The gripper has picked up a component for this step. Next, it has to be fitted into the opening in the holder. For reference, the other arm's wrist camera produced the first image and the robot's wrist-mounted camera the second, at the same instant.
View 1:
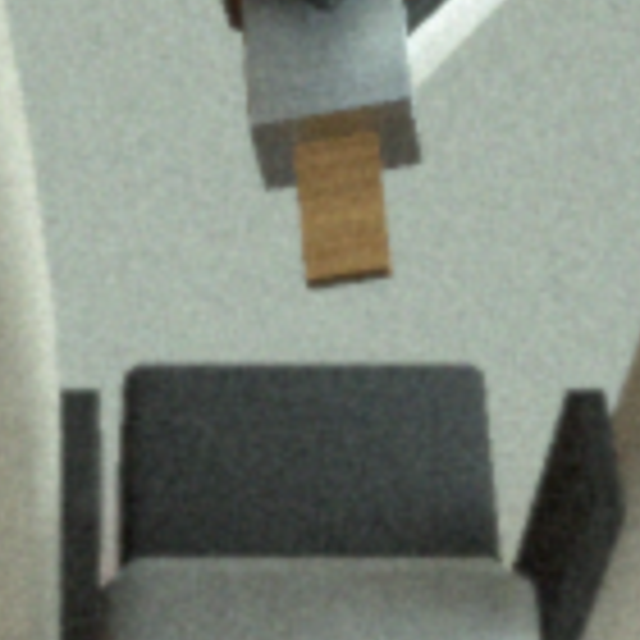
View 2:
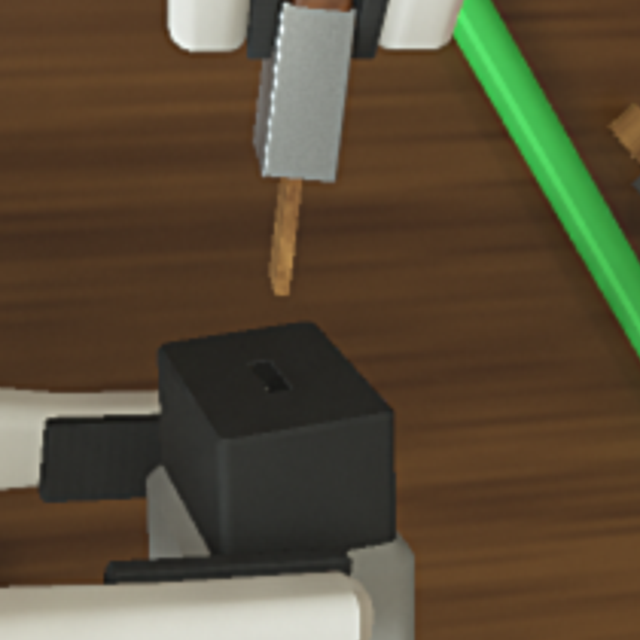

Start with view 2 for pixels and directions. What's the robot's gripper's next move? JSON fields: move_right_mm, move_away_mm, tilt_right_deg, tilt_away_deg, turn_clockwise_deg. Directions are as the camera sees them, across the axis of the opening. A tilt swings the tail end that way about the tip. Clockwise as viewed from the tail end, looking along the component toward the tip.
{"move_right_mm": -0.9, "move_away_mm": 3.8, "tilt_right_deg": -8, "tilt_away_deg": -3, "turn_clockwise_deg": -15}
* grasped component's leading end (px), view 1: [348, 278]
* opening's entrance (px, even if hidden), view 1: [291, 431]
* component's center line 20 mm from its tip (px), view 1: [326, 42]
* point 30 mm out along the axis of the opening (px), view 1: [269, 16]
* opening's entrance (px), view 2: [270, 375]
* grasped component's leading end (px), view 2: [278, 284]
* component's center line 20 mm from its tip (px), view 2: [305, 54]
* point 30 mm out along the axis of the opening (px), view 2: [261, 46]
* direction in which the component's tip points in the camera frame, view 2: [-0.10, 0.98, 0.16]
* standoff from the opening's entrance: 10.2 mm
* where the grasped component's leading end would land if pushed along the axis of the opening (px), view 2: [281, 395]
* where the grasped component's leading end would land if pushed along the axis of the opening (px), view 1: [358, 428]
